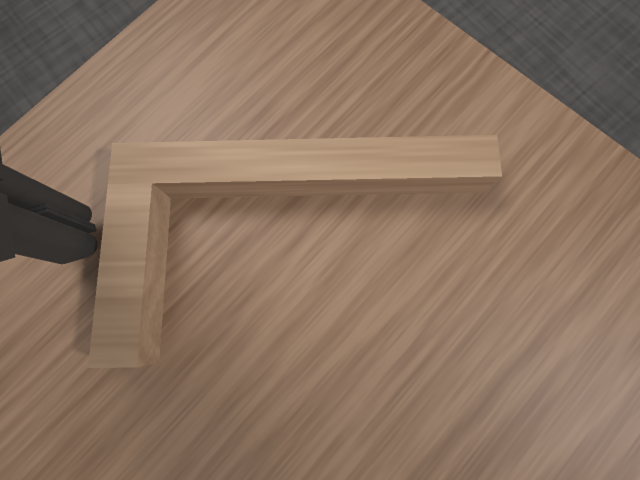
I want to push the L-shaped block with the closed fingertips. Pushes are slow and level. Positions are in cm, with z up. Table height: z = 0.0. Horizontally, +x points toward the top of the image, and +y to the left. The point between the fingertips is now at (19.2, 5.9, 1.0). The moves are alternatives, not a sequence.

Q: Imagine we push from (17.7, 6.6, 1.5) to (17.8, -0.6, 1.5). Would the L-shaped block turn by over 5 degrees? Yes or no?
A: Yes

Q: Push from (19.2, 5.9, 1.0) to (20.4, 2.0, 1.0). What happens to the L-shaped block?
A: It slides along with almost no turn.

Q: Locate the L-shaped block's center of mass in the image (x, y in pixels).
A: (253, 200)

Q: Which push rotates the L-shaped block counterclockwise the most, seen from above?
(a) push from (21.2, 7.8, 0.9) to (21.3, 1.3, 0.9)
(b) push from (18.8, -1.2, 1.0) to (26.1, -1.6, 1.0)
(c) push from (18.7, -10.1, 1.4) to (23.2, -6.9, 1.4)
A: (c)

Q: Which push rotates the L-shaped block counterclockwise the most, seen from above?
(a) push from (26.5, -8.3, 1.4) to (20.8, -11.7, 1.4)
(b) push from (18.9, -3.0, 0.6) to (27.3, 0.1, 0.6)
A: (b)

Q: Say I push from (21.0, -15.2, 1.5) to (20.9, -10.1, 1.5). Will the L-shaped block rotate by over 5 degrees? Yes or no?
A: No

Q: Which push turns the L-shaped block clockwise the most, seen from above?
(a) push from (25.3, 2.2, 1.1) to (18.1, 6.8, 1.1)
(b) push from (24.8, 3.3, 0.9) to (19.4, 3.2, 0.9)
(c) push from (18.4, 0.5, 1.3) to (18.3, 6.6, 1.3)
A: (c)

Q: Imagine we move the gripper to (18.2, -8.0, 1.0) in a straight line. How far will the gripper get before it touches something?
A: About 0.7 cm
